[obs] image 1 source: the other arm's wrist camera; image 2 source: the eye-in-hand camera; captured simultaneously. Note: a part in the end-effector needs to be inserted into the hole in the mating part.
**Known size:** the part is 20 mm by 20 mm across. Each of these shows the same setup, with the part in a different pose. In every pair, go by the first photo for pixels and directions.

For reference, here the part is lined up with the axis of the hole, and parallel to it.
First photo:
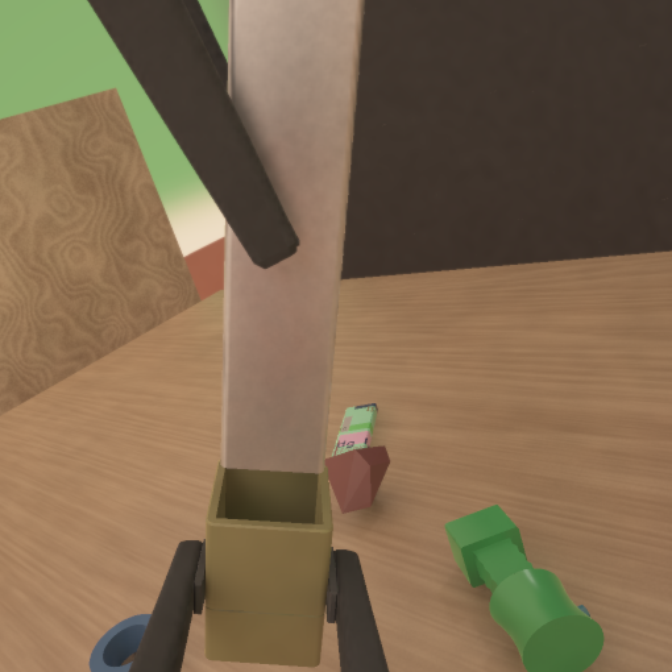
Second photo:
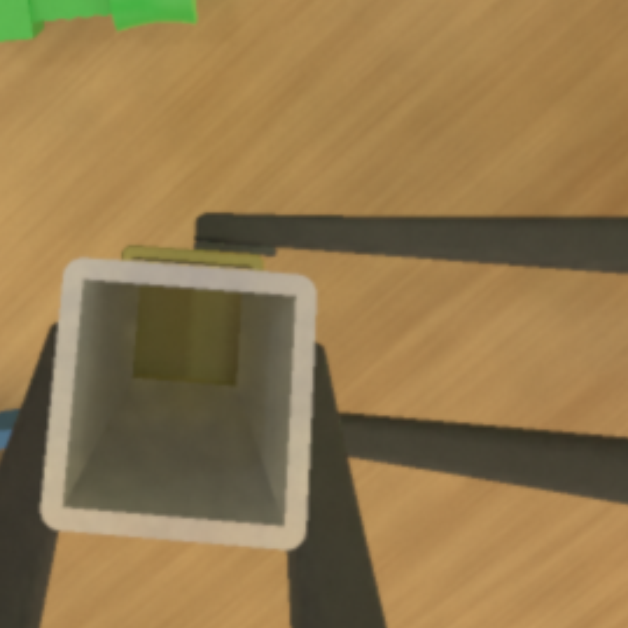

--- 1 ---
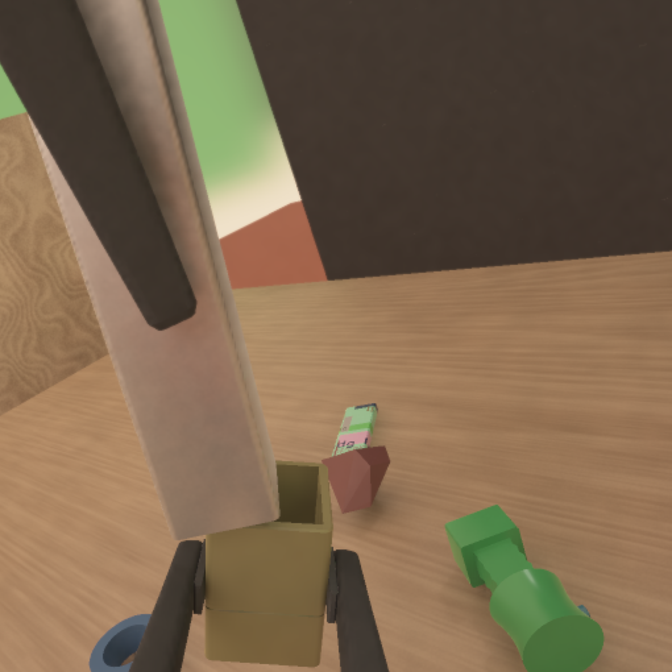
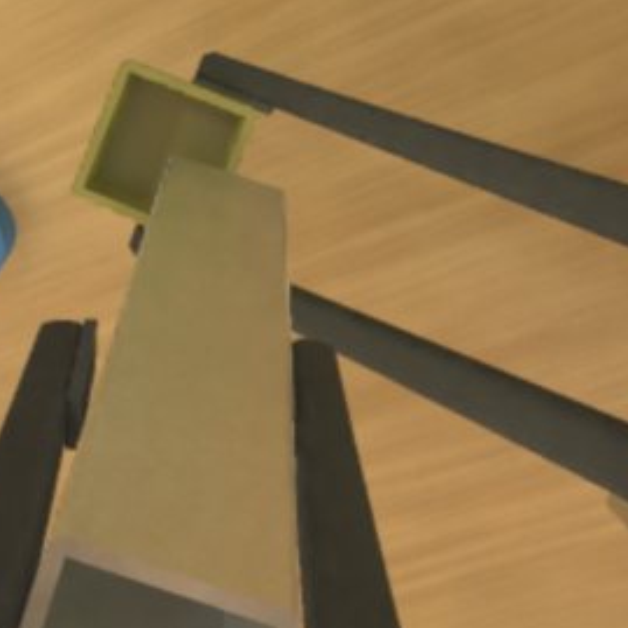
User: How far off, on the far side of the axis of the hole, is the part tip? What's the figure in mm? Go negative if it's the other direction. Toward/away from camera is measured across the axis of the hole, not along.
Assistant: -11.1
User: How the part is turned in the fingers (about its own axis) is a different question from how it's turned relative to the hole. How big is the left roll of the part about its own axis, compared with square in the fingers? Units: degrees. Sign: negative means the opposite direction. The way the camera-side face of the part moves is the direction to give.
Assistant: +13.3
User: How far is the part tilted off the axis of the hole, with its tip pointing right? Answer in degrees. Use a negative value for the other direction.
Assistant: +15.0
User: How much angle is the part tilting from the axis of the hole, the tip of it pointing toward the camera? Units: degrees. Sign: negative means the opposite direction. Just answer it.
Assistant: -0.5
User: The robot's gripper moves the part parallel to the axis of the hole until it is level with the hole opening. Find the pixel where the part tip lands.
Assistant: (226, 521)
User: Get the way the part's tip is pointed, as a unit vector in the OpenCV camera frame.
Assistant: [0.22, 0.91, 0.36]

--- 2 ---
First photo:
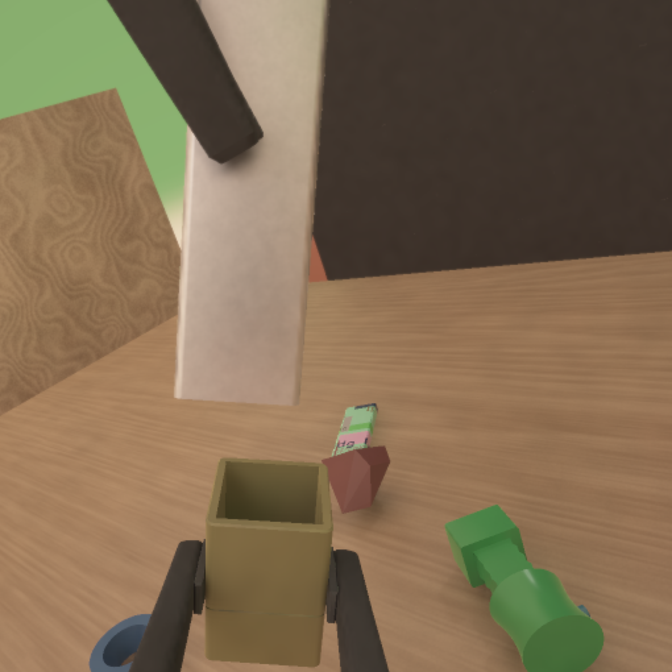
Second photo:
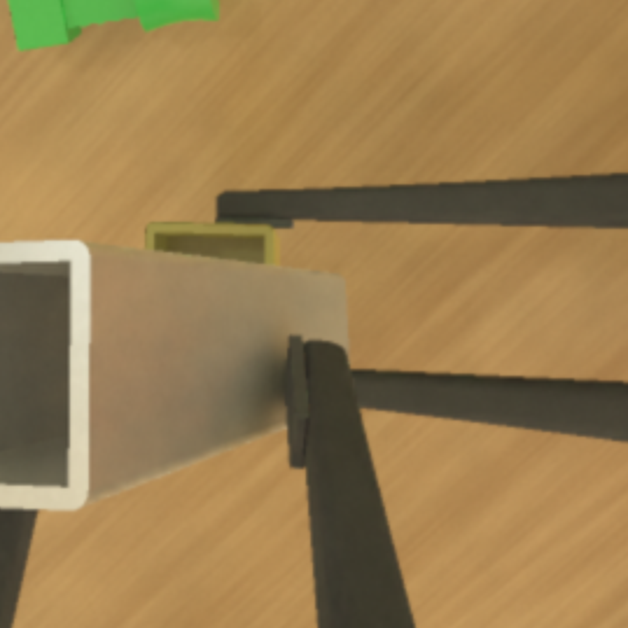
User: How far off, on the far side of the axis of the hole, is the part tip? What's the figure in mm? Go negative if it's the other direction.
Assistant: -15.0
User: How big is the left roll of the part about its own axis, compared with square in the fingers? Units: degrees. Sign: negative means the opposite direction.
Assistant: -5.4
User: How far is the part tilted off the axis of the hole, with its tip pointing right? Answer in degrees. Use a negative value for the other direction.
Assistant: -1.5
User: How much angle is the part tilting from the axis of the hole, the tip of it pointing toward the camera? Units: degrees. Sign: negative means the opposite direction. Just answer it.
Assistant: +13.6
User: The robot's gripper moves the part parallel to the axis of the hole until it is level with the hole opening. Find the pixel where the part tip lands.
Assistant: (233, 534)
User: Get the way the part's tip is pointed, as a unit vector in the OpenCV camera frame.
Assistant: [-0.07, 0.99, 0.13]
